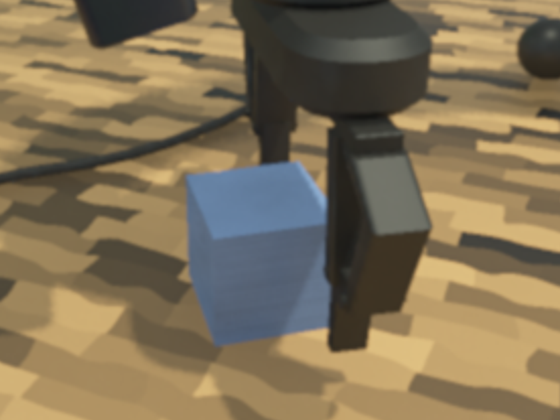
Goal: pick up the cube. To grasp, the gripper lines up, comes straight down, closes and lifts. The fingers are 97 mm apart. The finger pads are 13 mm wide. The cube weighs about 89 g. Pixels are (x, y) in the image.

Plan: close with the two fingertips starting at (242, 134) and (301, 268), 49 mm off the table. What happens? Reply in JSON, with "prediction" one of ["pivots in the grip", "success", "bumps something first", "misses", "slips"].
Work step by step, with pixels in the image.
Way in: clear.
Between the pads: nothing. They close 3 mm short of it.
Answer: {"prediction": "misses"}
